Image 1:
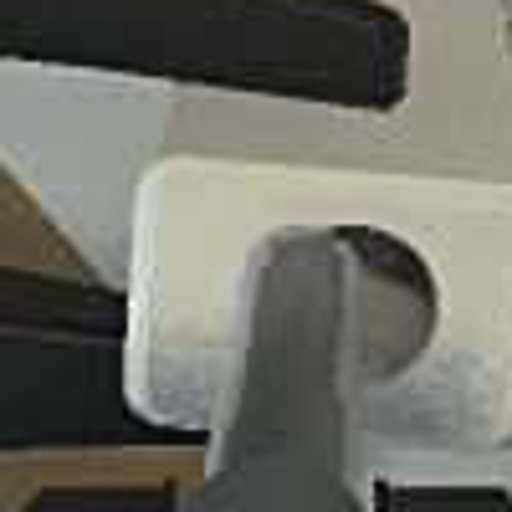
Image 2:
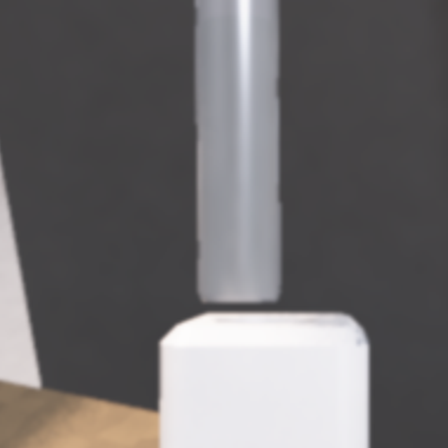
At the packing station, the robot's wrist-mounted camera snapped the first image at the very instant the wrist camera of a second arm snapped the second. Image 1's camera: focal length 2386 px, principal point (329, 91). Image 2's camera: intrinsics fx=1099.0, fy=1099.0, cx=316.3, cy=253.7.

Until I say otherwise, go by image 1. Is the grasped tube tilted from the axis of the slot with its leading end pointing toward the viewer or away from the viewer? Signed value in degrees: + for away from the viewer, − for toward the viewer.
1
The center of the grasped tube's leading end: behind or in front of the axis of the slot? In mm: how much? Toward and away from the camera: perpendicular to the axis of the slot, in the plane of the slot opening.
In front, 2.6 mm
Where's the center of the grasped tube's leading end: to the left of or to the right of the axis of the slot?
Left
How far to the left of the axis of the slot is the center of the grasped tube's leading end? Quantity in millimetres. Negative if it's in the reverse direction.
3.9
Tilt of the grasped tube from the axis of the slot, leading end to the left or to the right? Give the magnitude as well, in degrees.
0 degrees
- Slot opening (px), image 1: (352, 306)
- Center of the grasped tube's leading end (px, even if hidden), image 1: (301, 280)
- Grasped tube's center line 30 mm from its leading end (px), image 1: (285, 441)
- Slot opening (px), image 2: (264, 319)
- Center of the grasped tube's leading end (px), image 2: (239, 300)
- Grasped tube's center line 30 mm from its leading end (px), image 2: (236, 34)
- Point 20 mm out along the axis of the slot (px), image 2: (264, 147)
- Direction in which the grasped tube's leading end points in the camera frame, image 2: [0.01, 1.00, -0.02]
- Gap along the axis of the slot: 2.3 mm
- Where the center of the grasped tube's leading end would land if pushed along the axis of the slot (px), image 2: (239, 321)
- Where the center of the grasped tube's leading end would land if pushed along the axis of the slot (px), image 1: (303, 269)
